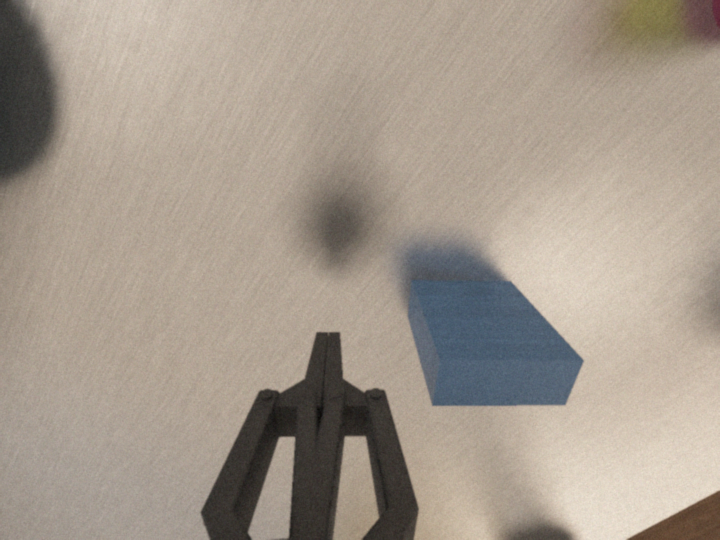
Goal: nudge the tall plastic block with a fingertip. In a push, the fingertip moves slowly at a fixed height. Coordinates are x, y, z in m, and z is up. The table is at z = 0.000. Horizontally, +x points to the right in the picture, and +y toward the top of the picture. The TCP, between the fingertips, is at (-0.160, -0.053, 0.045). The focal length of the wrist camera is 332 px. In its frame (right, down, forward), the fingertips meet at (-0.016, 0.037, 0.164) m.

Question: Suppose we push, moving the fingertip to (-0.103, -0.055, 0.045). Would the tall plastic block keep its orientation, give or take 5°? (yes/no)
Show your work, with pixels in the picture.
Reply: The push goes from (328, 345) to (443, 346).
In the picture, it goes mostly right.
The center of mass is at (477, 333). Projected to the push's height, it's at (484, 346).
The push's line passes through the center of mass.
Pushing right, through the center of mass, slides it with almost no turn.
Answer: yes
